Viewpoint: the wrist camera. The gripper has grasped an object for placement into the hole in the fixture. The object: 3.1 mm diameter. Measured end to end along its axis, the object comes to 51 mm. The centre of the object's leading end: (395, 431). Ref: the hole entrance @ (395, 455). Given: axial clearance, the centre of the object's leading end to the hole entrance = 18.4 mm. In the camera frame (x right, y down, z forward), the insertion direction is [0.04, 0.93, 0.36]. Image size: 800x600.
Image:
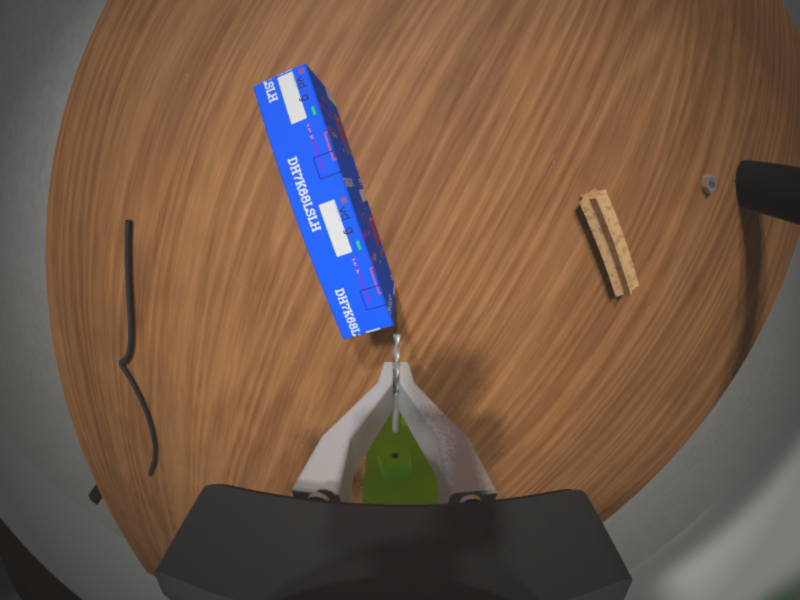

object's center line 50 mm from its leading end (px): (396, 336)
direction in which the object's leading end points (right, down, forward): [-0.02, 0.96, 0.28]
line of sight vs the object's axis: 50°
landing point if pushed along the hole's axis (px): (397, 455)
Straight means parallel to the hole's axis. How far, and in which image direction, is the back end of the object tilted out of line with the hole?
4° to the right
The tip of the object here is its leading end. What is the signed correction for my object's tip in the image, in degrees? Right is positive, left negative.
4°
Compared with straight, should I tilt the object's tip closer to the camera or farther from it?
Farther from the camera.
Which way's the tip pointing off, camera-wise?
Toward the camera.
